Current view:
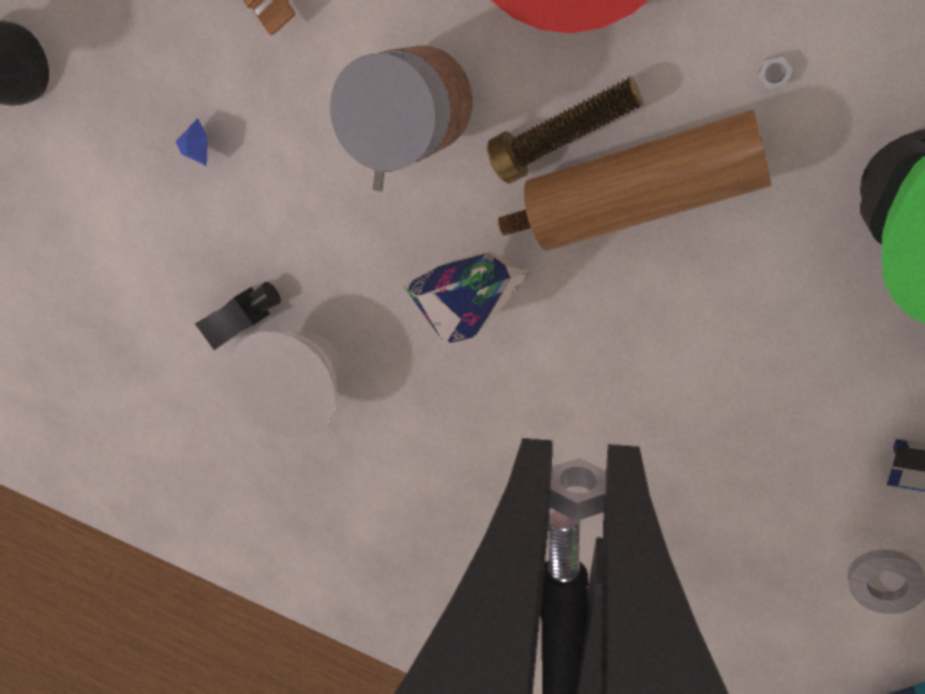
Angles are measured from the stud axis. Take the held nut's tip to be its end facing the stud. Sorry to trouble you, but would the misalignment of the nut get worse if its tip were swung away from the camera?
Yes

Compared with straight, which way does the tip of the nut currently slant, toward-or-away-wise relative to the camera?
Away from the camera

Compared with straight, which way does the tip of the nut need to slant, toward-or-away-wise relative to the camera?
Toward the camera

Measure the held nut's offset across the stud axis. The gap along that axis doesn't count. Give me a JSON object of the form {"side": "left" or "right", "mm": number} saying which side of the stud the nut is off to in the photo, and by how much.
{"side": "right", "mm": 2}

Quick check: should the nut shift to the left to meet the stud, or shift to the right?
It should shift to the left.

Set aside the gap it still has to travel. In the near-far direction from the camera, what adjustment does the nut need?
Move it nearer the camera.

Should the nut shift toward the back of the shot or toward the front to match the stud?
Toward the front
